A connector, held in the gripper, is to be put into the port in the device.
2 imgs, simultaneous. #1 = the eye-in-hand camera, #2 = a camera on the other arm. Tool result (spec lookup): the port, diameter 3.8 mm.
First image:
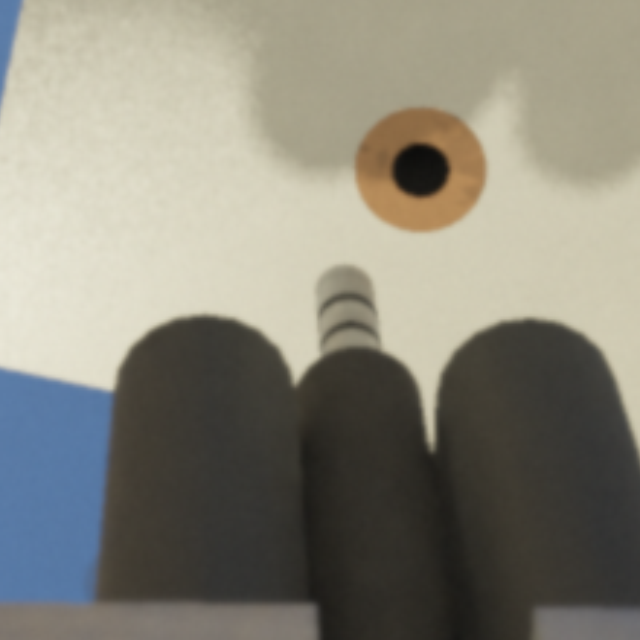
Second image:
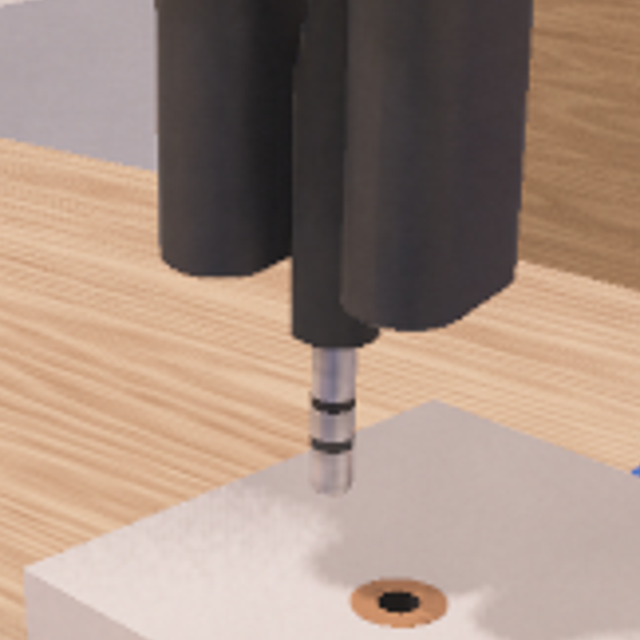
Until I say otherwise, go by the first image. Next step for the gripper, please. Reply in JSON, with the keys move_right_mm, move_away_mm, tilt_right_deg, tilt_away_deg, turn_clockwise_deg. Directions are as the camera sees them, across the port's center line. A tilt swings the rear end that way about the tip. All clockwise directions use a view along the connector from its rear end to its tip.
{"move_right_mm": 5.2, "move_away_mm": -3.0, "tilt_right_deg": -2, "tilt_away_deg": -3, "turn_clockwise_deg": 0}
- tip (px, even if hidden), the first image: (344, 287)
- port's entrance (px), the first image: (420, 170)
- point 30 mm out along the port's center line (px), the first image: (446, 380)
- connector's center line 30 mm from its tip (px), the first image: (375, 575)
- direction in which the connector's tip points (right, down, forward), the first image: [0.00, -0.26, 0.96]
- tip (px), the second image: (330, 489)
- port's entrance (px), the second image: (398, 602)
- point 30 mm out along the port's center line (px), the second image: (413, 259)
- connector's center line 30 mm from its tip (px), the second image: (340, 132)
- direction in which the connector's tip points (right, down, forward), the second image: [0.00, 0.86, 0.51]
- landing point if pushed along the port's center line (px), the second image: (327, 603)
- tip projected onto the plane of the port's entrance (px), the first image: (341, 220)
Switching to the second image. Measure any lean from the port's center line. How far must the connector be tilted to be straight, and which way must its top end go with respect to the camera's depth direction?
4 degrees, top end away from the camera
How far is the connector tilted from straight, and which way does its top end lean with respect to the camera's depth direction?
4 degrees, top end toward the camera
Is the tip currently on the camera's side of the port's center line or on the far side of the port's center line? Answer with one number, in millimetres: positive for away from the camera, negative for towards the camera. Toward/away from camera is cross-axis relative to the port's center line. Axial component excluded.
-1
